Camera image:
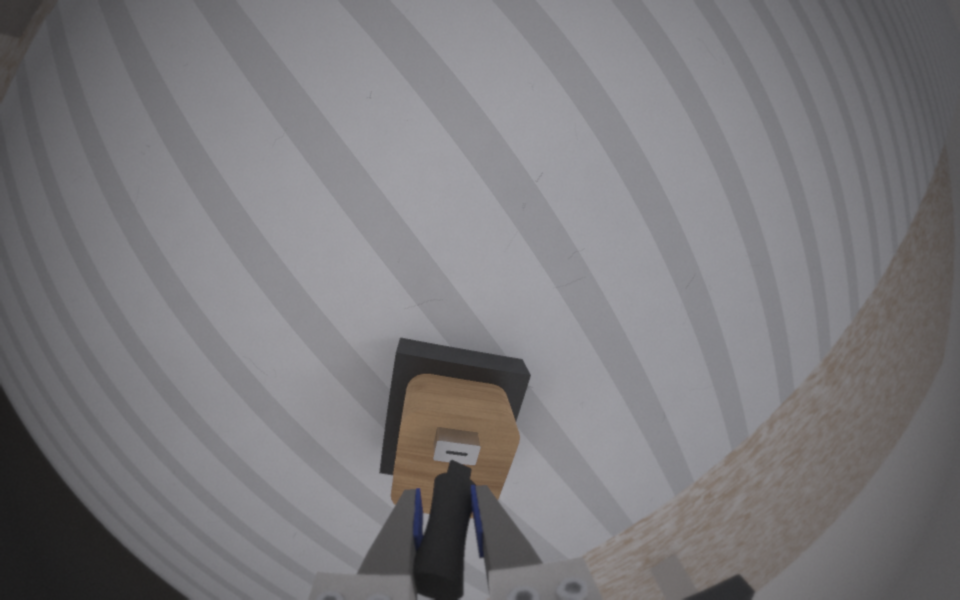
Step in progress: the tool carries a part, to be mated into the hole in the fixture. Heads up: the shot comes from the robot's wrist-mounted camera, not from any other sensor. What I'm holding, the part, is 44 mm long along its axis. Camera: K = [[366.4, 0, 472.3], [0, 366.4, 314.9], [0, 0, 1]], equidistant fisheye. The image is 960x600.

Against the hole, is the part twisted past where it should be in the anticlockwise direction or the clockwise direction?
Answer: clockwise
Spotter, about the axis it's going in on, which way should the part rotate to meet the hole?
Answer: Counterclockwise
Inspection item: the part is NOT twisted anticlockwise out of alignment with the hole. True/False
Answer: True
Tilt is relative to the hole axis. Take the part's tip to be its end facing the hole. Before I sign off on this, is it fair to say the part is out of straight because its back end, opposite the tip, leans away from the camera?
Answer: No
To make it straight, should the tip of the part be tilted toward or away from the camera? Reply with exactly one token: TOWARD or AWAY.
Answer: TOWARD
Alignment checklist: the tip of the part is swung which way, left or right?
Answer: right
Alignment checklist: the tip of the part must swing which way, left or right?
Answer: left
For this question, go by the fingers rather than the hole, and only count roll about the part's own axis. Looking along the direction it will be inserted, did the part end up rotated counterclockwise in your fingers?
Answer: No
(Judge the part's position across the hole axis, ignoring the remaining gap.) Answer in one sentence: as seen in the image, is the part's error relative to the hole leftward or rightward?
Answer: Its error is rightward.
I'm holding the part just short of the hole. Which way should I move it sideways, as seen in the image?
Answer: Left.
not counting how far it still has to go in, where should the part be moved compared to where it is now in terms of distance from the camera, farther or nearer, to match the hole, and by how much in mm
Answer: farther, 4 mm
